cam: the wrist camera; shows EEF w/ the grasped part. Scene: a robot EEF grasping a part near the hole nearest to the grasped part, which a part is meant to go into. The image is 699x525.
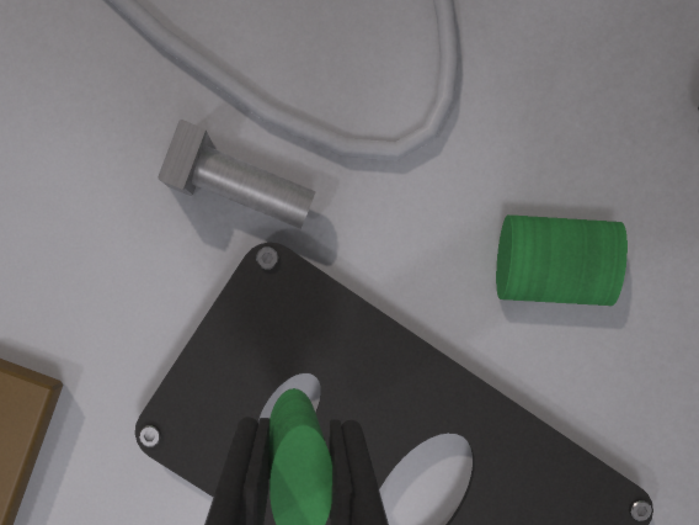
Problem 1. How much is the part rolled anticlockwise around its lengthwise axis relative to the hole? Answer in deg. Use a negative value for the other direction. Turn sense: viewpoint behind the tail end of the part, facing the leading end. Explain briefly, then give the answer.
Across its leading end, its midline runs from (267, 437) to (318, 438)
Matched to the hole, that would run from (271, 424) to (313, 451)
So it's rolled about 33° anticlockwise
=> 33

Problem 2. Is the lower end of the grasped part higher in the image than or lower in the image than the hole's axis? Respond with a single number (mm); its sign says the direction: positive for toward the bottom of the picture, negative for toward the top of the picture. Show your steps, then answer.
Leading end at (292, 438), hole at (288, 412)
Gap along the axis ≈ 33.1 mm
Pushed straight in, it lands at (289, 409)
Its miss has a component of 3.4 px toward the top of the picture
Scale that way ≈ 3.52 px/mm
Offset = 3.4 / 3.52 = 1.0 mm
=> -1.0

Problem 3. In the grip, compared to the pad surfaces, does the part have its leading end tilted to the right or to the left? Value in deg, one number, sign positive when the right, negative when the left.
-4

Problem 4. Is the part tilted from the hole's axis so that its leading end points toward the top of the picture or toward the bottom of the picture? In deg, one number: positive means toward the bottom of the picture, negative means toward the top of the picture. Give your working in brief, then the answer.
Leading end at (292, 438)
30 mm back along its center line: (301, 483)
If it were straight, that would be at (296, 476)
The difference has a component of 6.8 px toward the bottom of the picture
At about 5.14 px/mm, that's 6.8 / 5.14 = 1.3 mm
Its tail end leans asin(1.3 / 30) = 2° that way, so its leading end points toward the top of the picture
=> -2
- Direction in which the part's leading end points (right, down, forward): [-0.06, -0.15, 0.99]
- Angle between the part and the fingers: 4 degrees
